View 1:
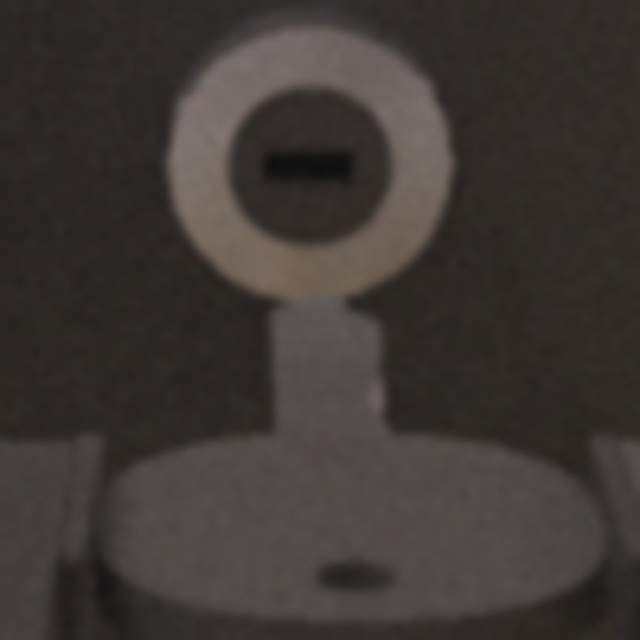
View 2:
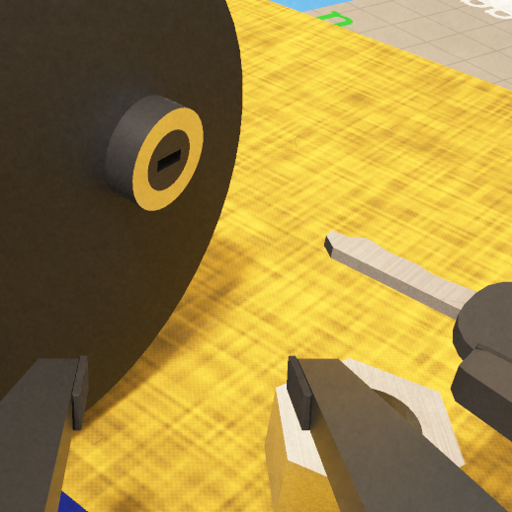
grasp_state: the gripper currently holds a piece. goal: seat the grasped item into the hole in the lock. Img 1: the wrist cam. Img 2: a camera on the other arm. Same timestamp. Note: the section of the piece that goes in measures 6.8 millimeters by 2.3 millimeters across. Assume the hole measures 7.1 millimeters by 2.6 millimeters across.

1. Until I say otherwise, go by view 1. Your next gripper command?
It's lined up and straight, so push it straight in.

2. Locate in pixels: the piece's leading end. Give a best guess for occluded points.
(324, 312)

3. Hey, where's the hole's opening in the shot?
(310, 167)

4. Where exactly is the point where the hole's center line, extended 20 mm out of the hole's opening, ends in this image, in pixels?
(317, 238)

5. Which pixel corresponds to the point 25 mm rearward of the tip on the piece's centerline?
(337, 446)

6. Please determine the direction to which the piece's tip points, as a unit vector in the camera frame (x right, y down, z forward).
[0.00, -0.34, 0.94]

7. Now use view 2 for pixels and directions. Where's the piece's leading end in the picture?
(328, 237)

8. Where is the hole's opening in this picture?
(168, 160)

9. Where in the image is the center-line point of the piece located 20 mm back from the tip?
(427, 286)

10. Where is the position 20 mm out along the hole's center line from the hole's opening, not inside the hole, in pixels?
(249, 199)

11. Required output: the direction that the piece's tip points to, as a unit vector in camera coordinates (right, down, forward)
[-0.75, -0.47, 0.46]

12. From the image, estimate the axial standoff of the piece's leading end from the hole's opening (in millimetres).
38 mm

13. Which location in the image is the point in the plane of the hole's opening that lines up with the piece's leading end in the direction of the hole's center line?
(168, 160)

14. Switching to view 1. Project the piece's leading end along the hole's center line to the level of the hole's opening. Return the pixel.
(310, 167)
